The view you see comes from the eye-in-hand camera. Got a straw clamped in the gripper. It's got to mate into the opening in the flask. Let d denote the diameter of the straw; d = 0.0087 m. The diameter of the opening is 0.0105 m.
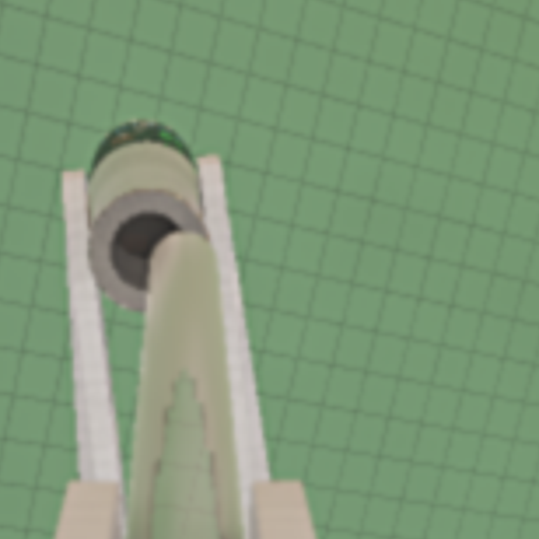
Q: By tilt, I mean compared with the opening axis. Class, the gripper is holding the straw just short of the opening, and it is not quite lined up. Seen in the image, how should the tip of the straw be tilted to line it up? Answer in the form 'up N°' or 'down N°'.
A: down 3°

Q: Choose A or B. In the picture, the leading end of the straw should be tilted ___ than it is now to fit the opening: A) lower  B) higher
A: A

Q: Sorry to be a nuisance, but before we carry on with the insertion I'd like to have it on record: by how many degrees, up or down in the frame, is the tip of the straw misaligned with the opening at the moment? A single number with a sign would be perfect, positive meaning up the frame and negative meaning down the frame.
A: +3°

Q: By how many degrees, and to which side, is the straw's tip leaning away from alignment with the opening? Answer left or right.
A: 2 degrees, right

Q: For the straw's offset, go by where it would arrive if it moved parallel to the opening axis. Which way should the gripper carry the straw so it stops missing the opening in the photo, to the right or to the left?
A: It should carry it to the left.

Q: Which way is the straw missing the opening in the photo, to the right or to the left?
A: It's missing it to the right.
